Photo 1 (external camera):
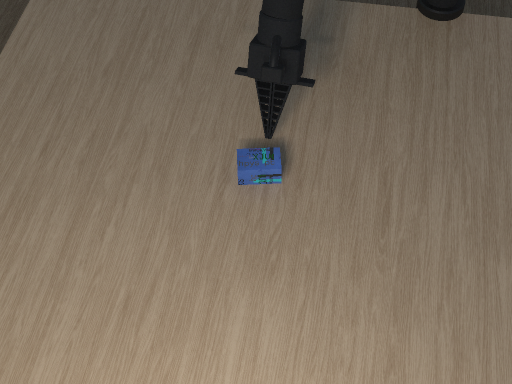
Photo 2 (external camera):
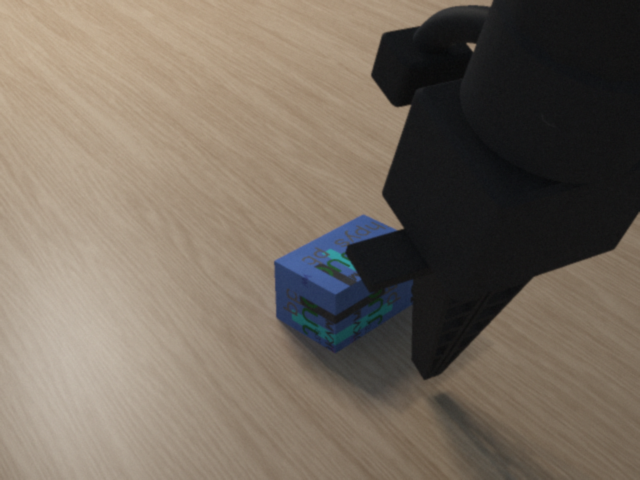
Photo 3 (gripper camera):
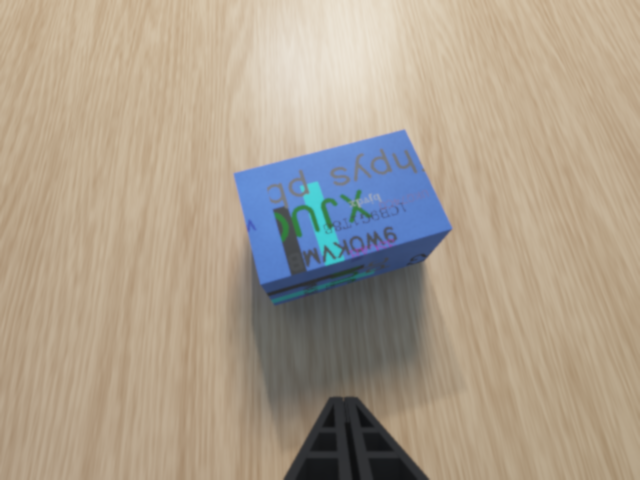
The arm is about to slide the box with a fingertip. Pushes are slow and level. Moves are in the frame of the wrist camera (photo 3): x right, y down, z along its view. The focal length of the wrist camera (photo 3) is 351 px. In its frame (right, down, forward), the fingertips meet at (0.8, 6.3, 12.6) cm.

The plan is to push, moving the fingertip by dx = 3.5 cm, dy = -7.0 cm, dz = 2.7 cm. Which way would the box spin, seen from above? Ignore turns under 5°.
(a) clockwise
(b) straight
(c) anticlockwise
c

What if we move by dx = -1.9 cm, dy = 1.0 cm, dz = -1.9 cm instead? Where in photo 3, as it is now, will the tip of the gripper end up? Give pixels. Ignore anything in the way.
(286, 477)
